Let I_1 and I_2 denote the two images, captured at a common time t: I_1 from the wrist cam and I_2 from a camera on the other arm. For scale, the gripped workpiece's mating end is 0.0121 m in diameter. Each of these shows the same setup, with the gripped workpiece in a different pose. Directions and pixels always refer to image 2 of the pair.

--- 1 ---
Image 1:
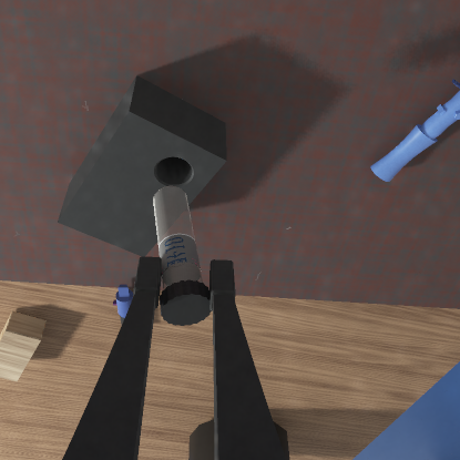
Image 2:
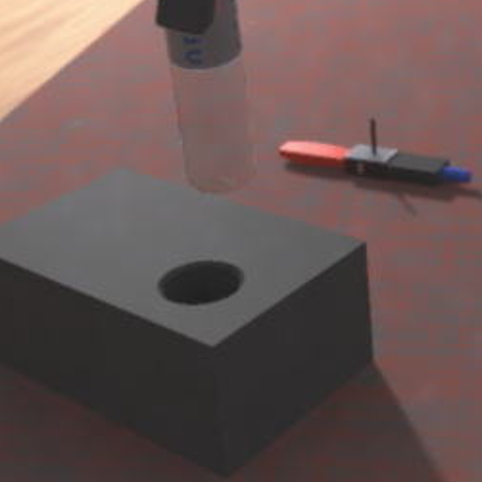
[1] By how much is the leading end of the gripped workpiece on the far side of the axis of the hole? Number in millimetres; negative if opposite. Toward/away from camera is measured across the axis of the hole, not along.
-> -1.3
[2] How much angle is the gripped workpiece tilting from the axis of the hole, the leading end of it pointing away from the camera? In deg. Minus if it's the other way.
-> 9.2
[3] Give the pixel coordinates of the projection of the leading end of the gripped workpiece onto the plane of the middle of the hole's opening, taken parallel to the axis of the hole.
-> (232, 281)
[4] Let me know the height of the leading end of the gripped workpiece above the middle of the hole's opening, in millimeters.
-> 20.6 mm

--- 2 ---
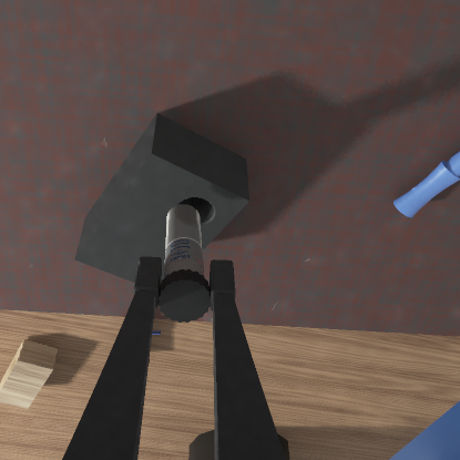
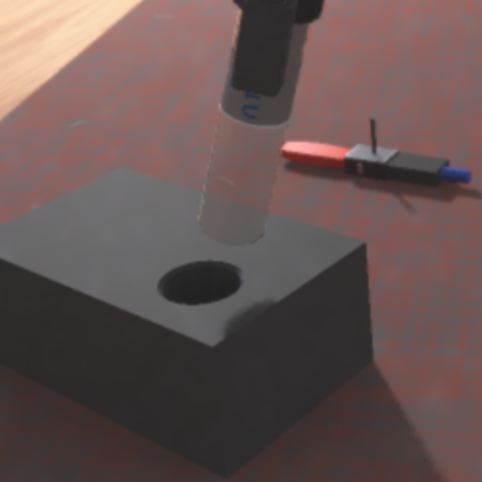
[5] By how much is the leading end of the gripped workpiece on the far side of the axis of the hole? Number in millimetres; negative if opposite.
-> 2.7
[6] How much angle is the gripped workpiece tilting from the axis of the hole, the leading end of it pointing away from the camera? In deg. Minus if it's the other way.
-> 7.1
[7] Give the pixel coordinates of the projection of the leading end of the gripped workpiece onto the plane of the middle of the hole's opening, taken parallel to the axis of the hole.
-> (235, 270)
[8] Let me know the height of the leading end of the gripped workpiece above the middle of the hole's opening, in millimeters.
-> 8.5 mm

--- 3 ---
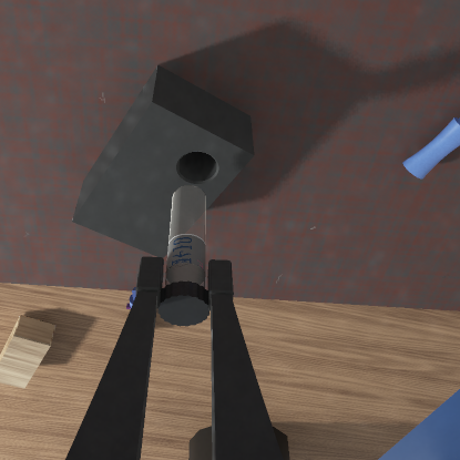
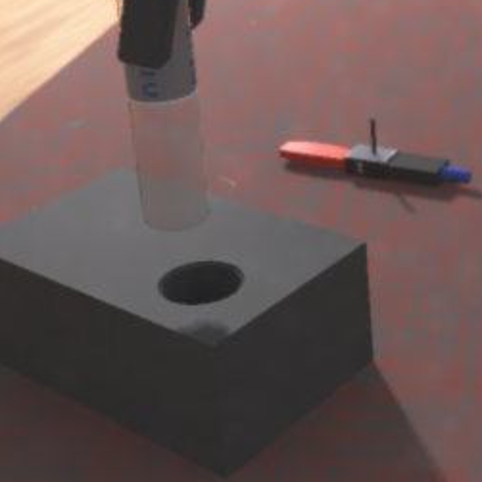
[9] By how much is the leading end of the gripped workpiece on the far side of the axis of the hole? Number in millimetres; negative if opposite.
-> 3.6
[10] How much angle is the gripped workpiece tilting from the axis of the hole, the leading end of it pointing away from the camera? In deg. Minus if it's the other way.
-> 0.0
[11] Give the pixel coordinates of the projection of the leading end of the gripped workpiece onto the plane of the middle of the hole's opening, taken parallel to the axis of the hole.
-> (183, 274)
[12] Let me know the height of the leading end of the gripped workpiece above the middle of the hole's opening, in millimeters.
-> 11.4 mm

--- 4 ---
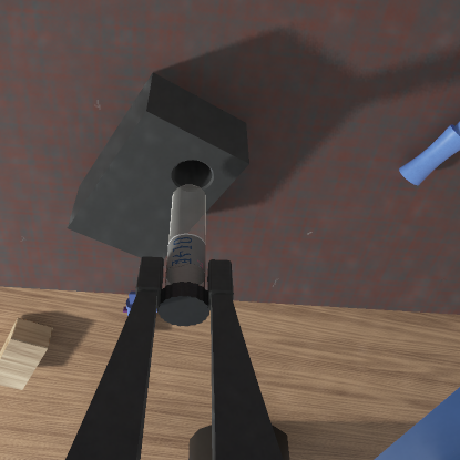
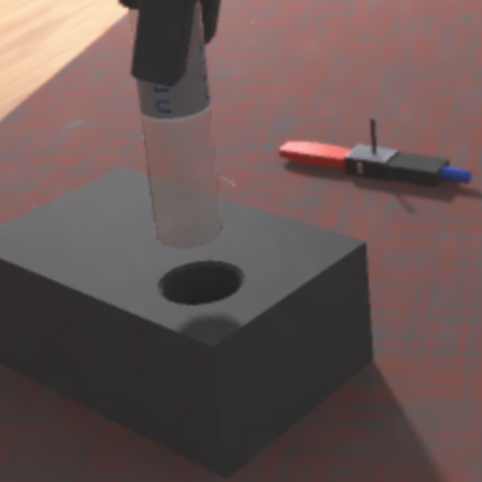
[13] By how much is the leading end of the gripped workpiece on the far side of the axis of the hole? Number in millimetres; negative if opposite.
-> 1.2
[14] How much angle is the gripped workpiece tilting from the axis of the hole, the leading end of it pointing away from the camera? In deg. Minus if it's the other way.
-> 0.0
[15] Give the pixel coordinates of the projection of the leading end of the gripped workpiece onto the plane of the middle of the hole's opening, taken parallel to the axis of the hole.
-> (194, 279)
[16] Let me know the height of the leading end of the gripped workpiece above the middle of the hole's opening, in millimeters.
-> 9.1 mm
